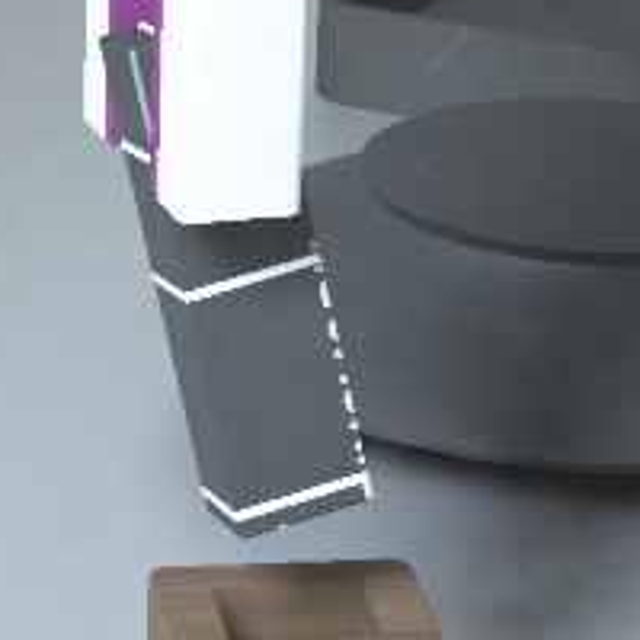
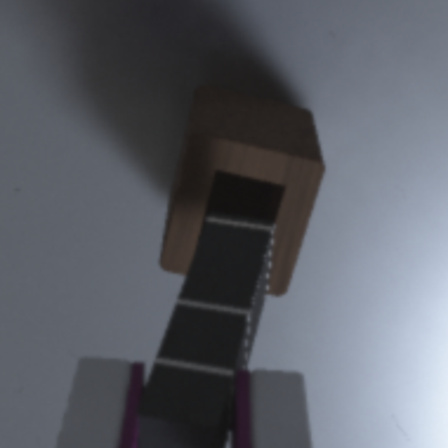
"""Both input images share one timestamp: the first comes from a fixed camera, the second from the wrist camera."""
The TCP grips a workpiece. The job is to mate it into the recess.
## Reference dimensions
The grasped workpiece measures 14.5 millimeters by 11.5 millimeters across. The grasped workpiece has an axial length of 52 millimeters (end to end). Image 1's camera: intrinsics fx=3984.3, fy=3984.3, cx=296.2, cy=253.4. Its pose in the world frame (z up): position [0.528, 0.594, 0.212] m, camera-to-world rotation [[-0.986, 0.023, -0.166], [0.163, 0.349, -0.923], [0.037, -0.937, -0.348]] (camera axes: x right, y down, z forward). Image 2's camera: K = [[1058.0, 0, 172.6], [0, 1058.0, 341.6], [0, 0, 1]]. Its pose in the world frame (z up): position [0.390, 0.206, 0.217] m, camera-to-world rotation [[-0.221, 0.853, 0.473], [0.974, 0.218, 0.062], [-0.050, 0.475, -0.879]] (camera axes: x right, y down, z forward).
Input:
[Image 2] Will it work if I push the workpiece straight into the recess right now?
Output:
No. Swing the workpiece's tail end 10° right and 11° closer to the camera, pivoting on its tip. Twist it 10° clockwise, as seen from its tail end. Move the workpiece 1.2 mm closer to the camera. Then slide it straight in.
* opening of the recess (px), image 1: (297, 612)
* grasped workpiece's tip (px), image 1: (290, 507)
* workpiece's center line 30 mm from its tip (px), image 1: (227, 231)
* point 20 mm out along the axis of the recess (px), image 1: (304, 435)
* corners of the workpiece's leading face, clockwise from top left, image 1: (208, 514), (337, 473), (373, 500), (241, 542)
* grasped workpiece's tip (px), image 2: (239, 249)
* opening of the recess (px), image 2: (240, 217)
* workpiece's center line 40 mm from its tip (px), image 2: (192, 401)
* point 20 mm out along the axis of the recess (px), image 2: (240, 261)
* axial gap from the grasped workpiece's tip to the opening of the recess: 12.1 mm
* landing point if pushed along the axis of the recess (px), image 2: (239, 224)
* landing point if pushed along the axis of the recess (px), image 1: (286, 613)
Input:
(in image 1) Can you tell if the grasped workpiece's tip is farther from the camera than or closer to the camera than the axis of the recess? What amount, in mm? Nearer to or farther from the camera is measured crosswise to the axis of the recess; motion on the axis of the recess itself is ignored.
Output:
closer, 0.4 mm
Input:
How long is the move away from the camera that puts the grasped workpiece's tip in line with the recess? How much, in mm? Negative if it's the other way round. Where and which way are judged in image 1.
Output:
0.4
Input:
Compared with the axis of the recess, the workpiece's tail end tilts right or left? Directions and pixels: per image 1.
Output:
left
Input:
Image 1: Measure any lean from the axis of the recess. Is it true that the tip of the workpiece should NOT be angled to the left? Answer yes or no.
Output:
no
